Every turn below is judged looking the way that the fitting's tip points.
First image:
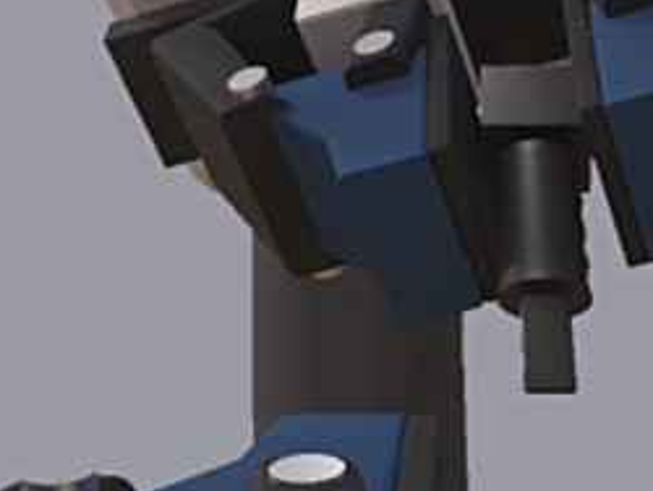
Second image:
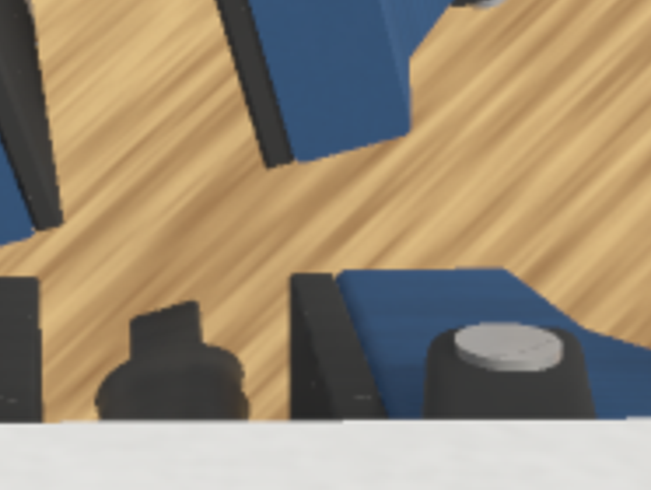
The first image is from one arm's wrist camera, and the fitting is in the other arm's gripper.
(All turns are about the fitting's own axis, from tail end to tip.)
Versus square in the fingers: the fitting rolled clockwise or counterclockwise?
counterclockwise
